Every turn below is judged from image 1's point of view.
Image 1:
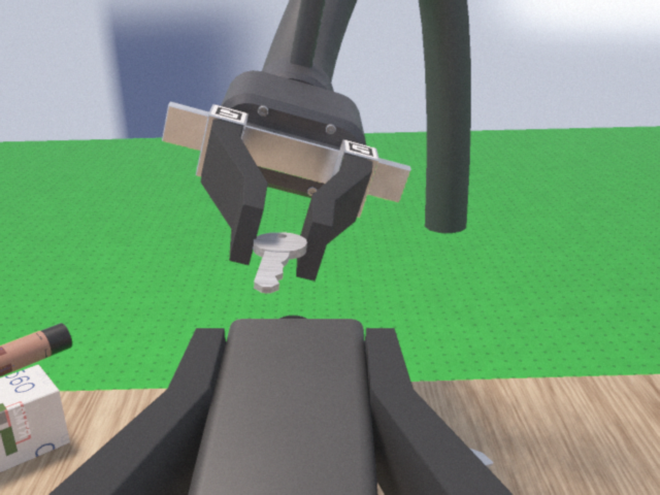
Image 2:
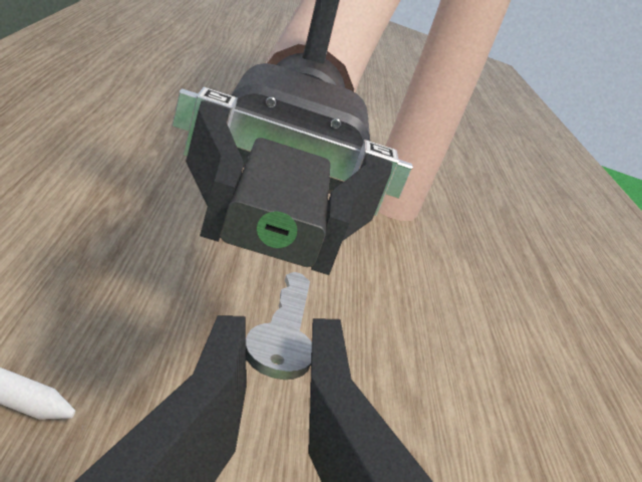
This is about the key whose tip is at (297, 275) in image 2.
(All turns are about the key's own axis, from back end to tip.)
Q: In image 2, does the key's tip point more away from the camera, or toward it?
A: away
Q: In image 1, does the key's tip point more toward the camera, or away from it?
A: toward
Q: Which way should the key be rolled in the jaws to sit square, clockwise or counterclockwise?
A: clockwise
